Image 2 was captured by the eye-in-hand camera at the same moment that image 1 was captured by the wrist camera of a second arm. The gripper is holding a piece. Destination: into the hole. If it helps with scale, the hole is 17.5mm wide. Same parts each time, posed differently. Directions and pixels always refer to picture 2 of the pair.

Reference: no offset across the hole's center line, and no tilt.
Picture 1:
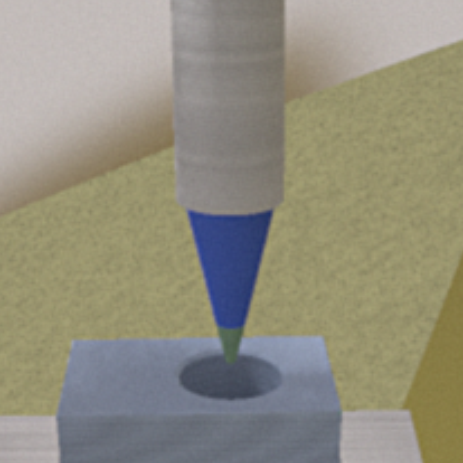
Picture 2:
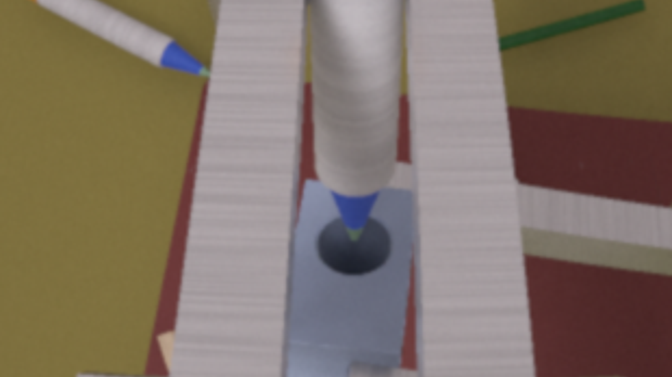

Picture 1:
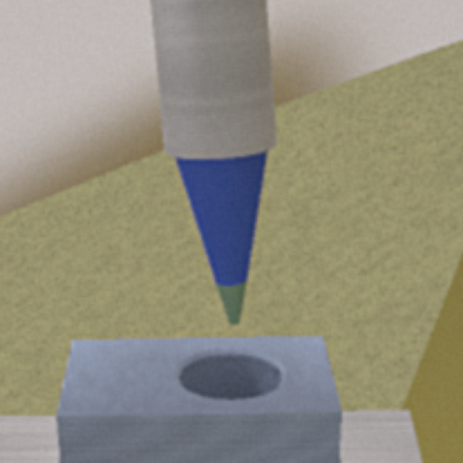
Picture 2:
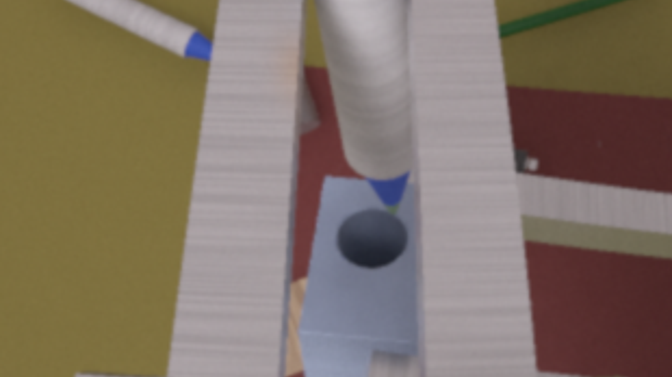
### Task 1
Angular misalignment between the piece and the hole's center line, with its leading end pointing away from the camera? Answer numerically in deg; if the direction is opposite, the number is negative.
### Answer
3
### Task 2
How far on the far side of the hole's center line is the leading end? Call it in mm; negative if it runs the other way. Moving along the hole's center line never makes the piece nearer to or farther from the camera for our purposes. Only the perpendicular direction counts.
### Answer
-0.2
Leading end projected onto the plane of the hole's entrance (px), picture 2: [393, 236]

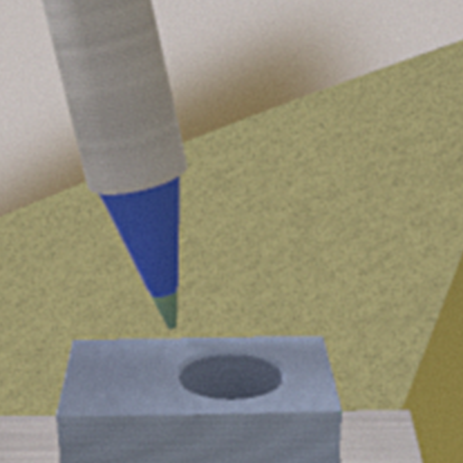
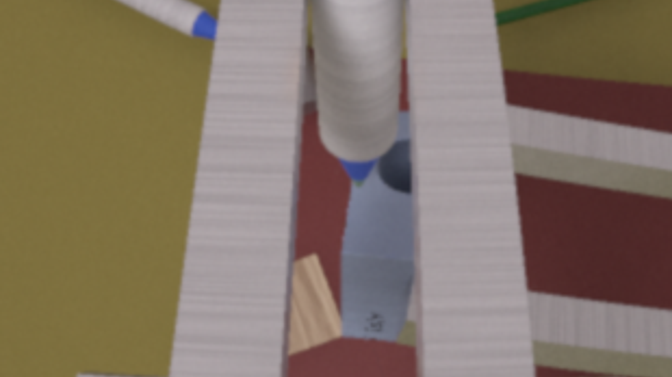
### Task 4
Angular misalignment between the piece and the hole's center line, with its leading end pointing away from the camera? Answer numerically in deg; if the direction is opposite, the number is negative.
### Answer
10
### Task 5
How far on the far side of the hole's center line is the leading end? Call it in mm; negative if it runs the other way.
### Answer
-9.2
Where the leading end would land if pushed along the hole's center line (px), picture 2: [358, 191]
